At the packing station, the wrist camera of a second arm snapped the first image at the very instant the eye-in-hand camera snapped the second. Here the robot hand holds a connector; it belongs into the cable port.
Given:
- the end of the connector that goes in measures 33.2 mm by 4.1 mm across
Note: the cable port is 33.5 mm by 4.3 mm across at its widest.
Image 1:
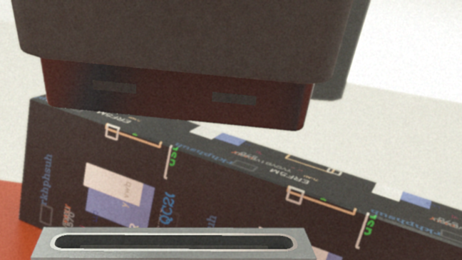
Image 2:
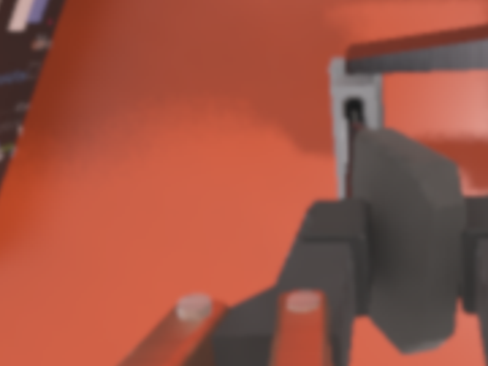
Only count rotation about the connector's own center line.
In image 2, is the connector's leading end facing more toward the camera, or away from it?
away
